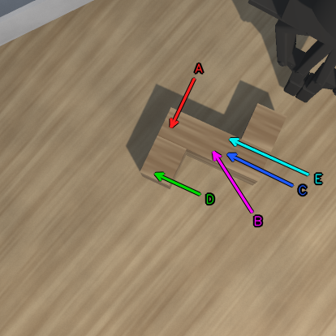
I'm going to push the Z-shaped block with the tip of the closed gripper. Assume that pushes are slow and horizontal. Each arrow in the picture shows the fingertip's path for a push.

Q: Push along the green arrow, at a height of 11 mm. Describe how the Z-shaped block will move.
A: It slides, and turns clockwise by about 20° (seen from above).
